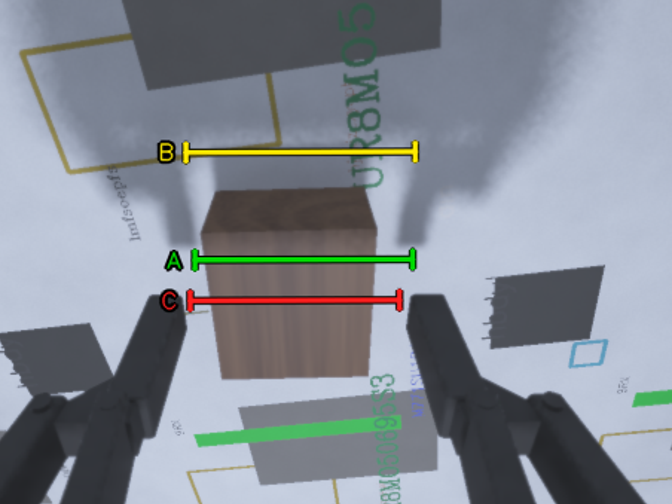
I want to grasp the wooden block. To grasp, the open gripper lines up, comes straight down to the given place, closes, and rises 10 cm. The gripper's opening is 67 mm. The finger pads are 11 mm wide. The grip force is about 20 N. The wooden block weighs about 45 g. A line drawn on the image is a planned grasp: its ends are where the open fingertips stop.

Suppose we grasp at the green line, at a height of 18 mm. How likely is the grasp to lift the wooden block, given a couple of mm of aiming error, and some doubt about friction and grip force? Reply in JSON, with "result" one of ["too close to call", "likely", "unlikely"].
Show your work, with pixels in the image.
Open fingertips: (194, 260) and (412, 259)
Way in: clear.
The fingers overlap it by 11 mm from their tips.
Width at the pads: 48 mm
Once gripped, the pads press on it head-on.
Weight: about 45 g
Center of mass: (292, 284), 12 mm horizontally from the middle of where it's gripped
The pads can hold that.
Answer: {"result": "likely"}
